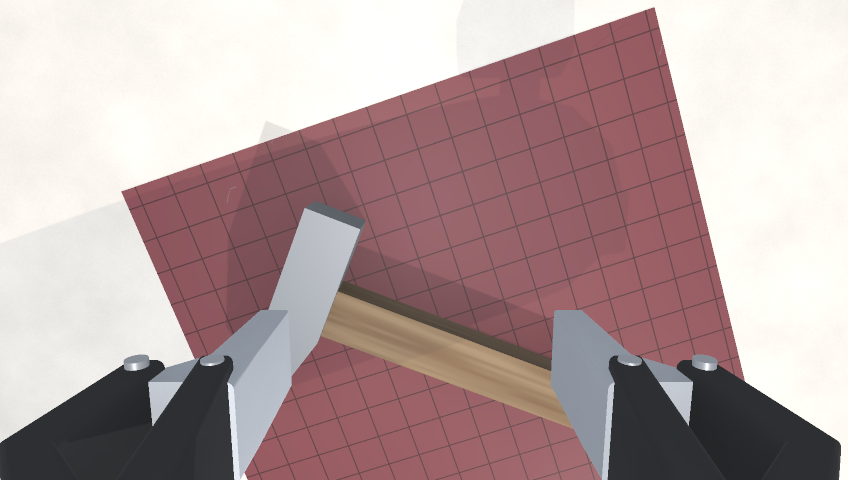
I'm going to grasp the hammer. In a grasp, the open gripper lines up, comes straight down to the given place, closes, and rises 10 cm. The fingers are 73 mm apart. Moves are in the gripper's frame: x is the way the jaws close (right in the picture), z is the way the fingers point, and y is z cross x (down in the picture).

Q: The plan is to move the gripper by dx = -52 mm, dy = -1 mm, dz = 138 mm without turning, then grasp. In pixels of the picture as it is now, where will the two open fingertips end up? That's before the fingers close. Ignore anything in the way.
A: (253, 246) and (392, 246)

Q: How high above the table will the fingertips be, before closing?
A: 8 mm

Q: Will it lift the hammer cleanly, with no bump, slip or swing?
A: Yes
